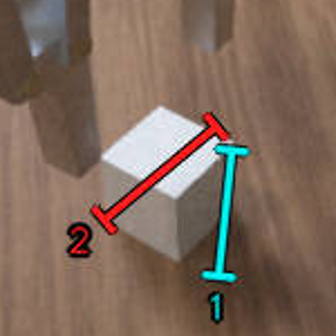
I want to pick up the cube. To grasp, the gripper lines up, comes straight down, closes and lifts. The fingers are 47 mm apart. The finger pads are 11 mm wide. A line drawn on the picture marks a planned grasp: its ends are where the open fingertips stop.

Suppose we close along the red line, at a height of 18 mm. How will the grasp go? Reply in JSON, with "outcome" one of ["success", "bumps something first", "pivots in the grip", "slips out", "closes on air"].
{"outcome": "success"}
